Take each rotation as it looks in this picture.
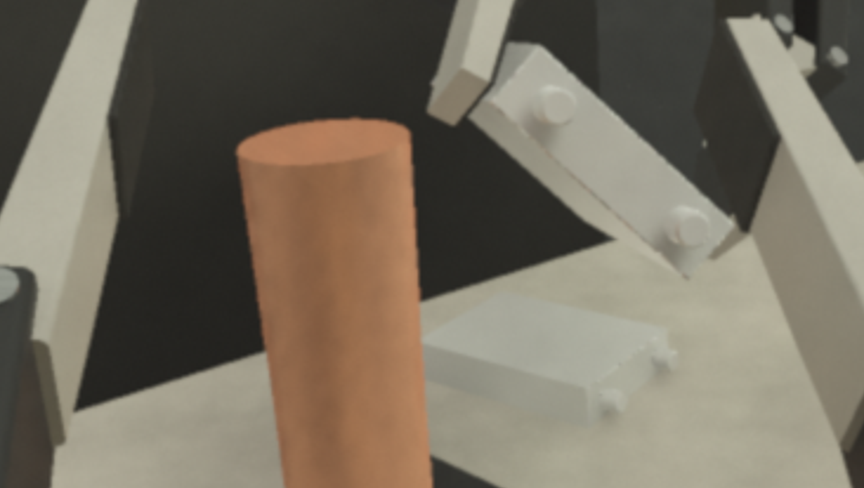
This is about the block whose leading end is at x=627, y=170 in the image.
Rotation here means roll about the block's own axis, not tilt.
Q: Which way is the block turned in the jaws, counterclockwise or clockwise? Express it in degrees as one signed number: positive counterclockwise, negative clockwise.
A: -14
